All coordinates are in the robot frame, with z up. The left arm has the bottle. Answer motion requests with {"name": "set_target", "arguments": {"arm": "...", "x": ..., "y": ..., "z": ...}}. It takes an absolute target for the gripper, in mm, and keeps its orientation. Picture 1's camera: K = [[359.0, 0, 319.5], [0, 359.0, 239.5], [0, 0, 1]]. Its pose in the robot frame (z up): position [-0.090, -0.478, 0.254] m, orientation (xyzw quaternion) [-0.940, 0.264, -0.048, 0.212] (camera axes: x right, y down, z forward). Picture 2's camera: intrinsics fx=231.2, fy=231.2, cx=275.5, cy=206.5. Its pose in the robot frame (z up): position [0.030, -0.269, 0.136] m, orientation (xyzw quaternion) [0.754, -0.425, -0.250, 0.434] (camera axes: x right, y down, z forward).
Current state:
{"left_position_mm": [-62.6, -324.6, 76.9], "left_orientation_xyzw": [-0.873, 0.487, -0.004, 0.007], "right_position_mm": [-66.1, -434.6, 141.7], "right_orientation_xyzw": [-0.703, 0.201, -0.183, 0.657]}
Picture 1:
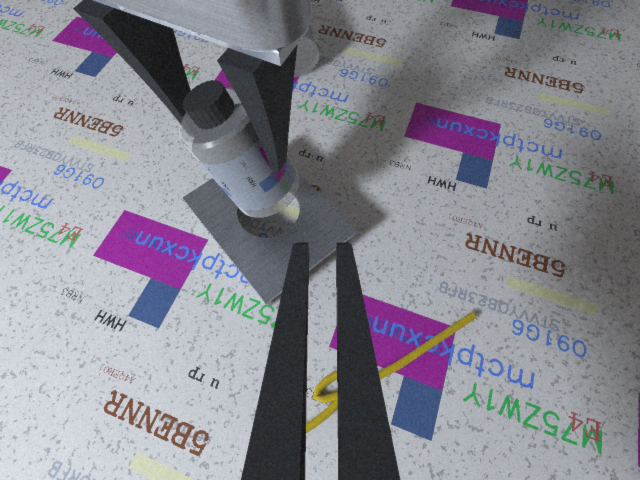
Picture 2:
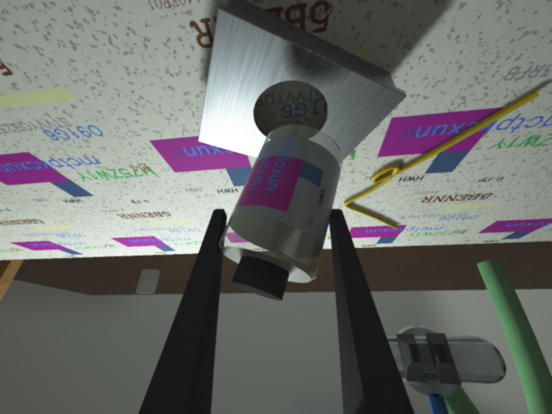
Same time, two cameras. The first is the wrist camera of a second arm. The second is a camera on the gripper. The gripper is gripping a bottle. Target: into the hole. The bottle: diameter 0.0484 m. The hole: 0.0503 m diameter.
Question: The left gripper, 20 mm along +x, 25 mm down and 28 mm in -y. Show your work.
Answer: Now at [-62.6, -324.6, 76.9]
Move by [20.0, -28.0, -25.0]
x: -62.6 + 20.0 = -42.6
y: -324.6 - 28.0 = -352.6
z: 76.9 - 25.0 = 51.9
Answer: {"name": "set_target", "arguments": {"arm": "left", "x": -42.6, "y": -352.6, "z": 51.9}}
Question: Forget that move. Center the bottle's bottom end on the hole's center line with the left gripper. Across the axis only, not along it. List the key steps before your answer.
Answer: Now at [-62.6, -324.6, 76.9]
Move by [-3.0, 6.2, 0.0]
x: -62.6 - 3.0 = -65.6
y: -324.6 + 6.2 = -318.4
z: 76.9 + 0.0 = 76.9
Answer: {"name": "set_target", "arguments": {"arm": "left", "x": -65.6, "y": -318.4, "z": 76.9}}
